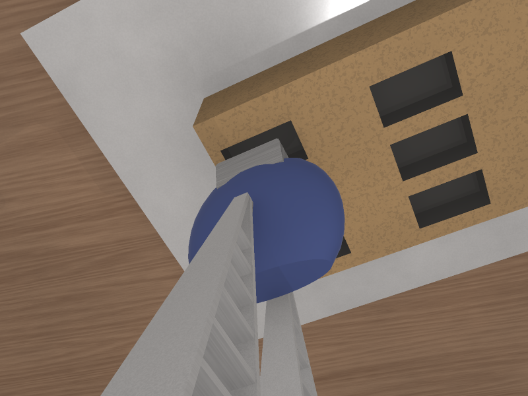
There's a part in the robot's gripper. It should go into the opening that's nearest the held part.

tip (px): (254, 163)
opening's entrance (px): (264, 154)
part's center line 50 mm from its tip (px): (266, 258)
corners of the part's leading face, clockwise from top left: (217, 163), (276, 138), (290, 162), (232, 186)
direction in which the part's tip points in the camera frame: [-0.10, -0.67, 0.73]
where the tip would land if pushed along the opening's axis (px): (254, 159)
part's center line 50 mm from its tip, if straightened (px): (249, 232)
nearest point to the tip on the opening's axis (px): (264, 158)
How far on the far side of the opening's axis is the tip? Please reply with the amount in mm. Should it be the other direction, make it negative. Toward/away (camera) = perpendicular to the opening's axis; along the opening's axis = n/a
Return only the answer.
+2.2
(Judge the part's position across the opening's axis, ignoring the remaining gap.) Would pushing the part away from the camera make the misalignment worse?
Yes
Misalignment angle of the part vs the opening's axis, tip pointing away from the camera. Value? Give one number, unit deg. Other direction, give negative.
-13
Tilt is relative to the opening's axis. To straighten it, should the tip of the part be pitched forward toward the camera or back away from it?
The tip should be pitched back away from the camera.
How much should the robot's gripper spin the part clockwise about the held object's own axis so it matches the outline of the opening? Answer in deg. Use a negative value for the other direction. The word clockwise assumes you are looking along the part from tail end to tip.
0
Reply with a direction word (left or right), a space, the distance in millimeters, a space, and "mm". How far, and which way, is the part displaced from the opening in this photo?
left 4.1 mm
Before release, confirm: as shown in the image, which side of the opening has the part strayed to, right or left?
Left
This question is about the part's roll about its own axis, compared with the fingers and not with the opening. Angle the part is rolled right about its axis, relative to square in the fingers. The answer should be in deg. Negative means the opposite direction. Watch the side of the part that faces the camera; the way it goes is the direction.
0
